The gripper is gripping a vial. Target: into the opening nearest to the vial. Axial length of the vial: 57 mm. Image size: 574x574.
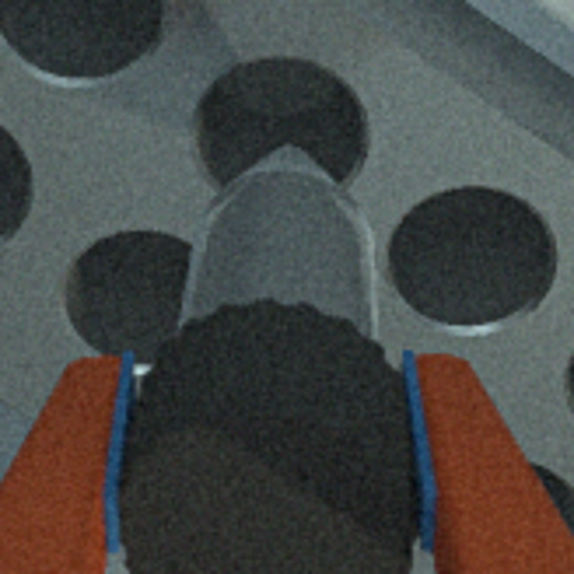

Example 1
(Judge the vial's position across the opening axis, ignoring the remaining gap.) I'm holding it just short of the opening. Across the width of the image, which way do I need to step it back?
To the left.
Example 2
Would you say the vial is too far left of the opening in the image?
No
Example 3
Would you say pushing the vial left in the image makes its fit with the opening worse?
No
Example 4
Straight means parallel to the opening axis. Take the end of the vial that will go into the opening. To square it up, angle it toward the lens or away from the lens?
Away from the lens
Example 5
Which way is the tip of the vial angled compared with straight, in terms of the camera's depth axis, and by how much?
Toward the camera, 2°
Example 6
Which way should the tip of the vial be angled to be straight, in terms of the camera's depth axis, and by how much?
Away from the camera, 2°
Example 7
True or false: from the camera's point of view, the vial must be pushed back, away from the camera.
False
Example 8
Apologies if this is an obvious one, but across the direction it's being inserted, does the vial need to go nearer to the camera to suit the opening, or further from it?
nearer
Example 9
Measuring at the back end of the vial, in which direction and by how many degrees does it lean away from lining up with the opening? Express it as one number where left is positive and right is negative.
+2°
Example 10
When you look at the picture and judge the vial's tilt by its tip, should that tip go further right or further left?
The tip should go further left.
